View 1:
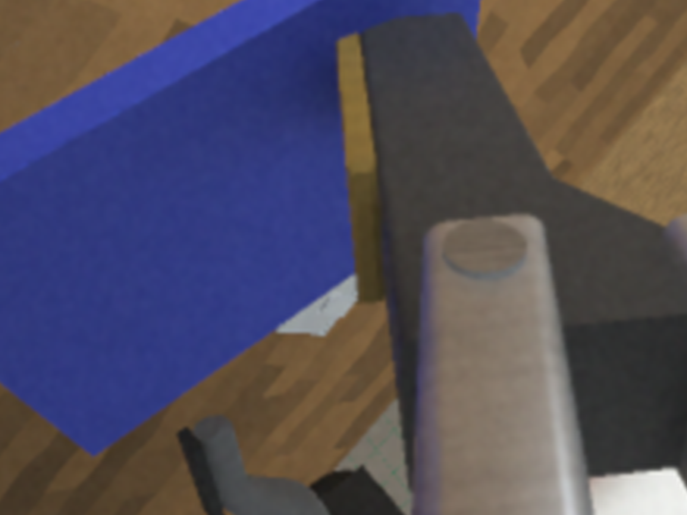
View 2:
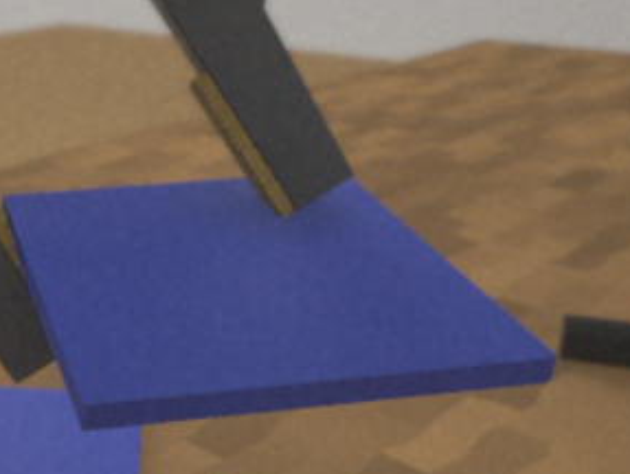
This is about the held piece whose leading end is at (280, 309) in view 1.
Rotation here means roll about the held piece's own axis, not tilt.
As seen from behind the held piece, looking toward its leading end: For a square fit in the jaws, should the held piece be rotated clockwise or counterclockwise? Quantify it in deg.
32 degrees clockwise
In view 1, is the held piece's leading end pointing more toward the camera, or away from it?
Away
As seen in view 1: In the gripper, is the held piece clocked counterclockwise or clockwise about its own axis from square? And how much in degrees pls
32 degrees counterclockwise
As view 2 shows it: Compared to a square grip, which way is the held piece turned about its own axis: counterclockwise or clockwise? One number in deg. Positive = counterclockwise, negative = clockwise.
-32
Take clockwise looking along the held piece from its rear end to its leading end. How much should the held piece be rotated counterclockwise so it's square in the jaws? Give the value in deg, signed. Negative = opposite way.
-32
